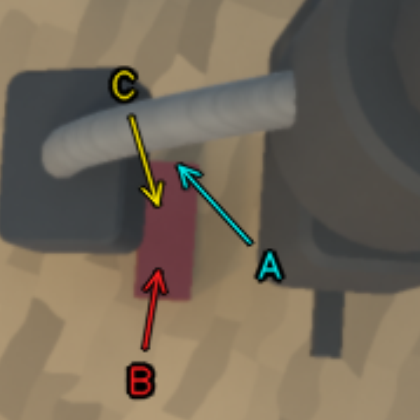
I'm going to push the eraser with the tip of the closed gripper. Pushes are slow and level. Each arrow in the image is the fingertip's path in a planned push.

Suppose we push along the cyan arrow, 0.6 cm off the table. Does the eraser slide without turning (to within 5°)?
No
